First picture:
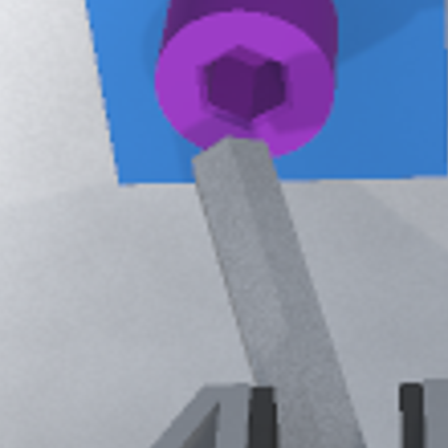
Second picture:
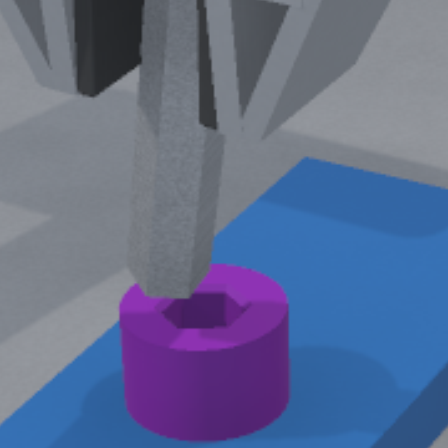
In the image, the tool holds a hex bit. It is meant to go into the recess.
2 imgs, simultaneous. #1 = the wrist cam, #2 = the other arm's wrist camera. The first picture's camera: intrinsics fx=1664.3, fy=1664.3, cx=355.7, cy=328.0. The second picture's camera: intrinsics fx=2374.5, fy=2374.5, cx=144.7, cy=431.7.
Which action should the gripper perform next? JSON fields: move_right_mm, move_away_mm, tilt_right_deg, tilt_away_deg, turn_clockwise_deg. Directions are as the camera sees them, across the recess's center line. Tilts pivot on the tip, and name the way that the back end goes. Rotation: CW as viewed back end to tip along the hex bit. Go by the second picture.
{"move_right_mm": 3.5, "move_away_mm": 2.8, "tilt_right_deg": -5, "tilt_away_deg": 24, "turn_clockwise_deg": -1}
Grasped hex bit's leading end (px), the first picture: [229, 159]
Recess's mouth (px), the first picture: [244, 88]
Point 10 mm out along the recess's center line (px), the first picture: [237, 149]
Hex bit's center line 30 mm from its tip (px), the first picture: [311, 420]
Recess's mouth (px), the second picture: [203, 305]
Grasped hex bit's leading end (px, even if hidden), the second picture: [167, 271]
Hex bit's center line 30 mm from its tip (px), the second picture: [185, 79]
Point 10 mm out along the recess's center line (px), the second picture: [199, 222]
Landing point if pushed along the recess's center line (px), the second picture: [170, 320]
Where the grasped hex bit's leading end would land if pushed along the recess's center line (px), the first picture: [234, 123]

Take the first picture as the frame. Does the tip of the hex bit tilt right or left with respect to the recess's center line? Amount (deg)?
Left, 20°

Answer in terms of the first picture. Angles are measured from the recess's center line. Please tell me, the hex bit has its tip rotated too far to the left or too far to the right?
Too far to the left.
